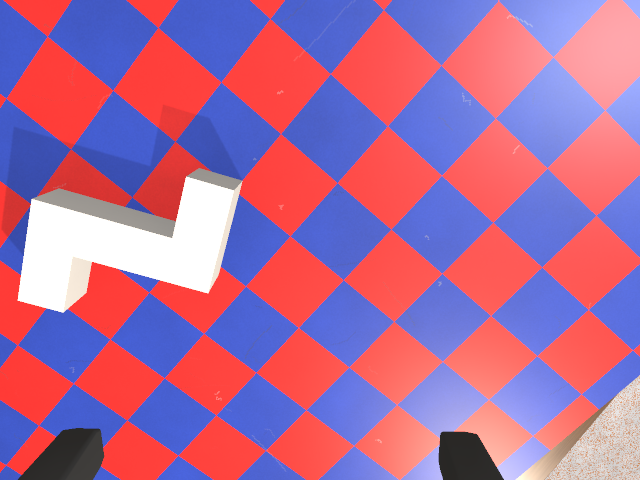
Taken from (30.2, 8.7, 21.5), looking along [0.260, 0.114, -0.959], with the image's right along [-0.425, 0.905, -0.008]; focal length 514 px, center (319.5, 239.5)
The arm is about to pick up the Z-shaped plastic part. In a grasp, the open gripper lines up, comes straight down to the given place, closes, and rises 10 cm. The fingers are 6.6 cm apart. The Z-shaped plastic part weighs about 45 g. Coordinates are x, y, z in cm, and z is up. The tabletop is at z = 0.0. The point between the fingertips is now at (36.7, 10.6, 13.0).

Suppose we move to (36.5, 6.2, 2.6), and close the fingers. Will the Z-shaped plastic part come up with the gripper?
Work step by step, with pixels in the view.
Open fingertips: (108, 216) and (281, 218)
Their height above the table: 2.6 cm
Way in: clear.
Between the pads: nothing. They close 0.4 cm short of it.
Answer: No

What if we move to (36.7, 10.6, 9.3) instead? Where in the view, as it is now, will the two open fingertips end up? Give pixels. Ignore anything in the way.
(159, 353) and (408, 355)

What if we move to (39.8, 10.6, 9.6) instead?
(117, 449) and (357, 451)

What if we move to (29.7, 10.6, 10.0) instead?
(261, 105) and (566, 107)

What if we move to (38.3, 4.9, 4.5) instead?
(33, 258) and (221, 259)

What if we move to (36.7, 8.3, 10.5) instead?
(52, 339) and (330, 341)

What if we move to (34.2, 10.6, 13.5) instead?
(134, 354) and (516, 358)
